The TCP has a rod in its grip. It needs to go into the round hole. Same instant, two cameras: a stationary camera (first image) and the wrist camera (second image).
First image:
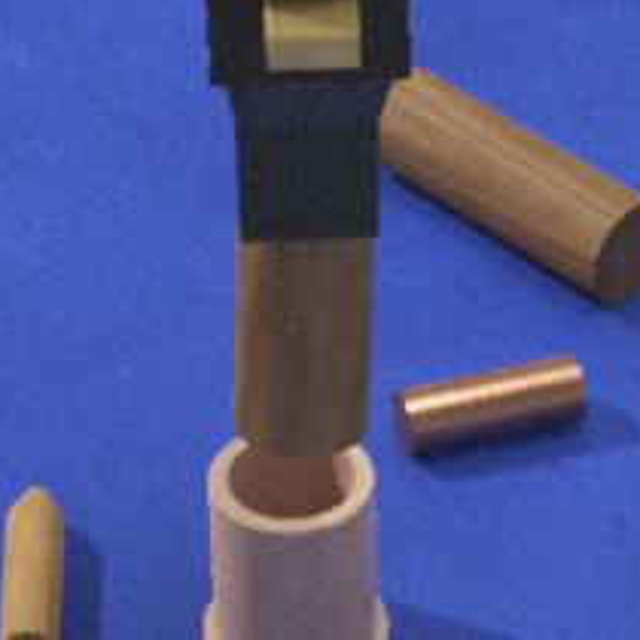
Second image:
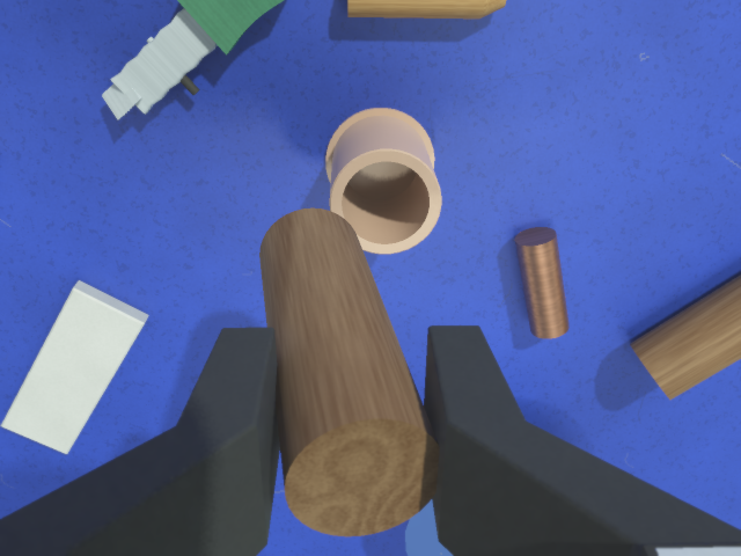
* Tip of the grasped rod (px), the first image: [301, 423]
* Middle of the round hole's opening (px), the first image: [291, 476]
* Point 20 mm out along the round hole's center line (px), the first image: [288, 386]
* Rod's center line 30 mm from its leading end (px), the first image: [305, 262]
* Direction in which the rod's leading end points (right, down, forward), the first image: [-0.02, 0.94, 0.34]
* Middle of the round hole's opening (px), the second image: [385, 204]
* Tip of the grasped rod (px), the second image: [310, 254]
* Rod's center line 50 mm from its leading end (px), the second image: [345, 398]
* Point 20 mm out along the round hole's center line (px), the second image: [389, 235]
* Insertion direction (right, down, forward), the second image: [-0.03, -0.46, 0.89]
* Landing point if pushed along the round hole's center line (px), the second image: [315, 210]
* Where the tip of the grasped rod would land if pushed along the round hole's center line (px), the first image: [304, 546]

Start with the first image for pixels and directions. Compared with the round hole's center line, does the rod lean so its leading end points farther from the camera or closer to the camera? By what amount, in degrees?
Closer, 9°

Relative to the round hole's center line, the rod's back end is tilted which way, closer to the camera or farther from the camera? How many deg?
Farther, 9°

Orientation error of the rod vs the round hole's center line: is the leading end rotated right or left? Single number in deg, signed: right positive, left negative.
-3

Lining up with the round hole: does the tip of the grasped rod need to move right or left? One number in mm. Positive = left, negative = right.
1.9

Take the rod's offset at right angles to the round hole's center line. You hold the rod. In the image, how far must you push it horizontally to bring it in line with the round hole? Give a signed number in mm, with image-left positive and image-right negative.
+1.9 mm

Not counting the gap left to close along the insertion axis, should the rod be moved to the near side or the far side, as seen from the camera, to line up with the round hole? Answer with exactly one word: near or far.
far

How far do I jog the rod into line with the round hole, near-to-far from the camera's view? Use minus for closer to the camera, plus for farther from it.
+18.2 mm
